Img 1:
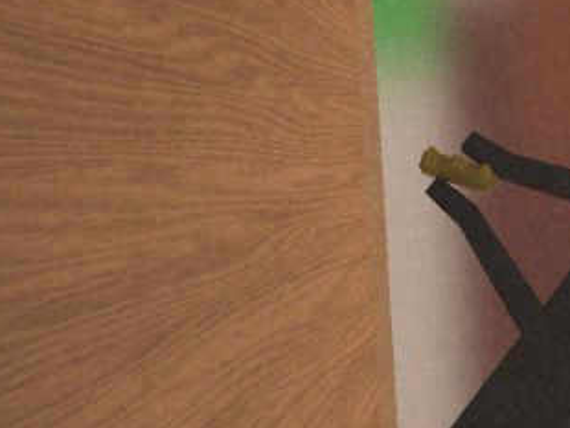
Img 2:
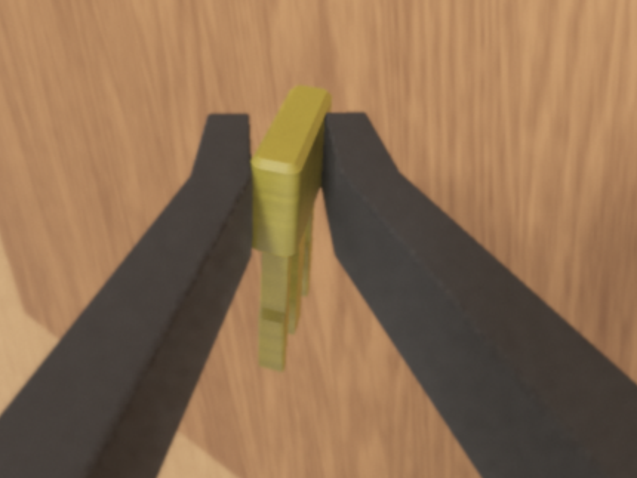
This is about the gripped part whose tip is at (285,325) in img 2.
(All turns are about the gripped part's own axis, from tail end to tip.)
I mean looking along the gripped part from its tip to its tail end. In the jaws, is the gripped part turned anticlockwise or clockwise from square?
anticlockwise
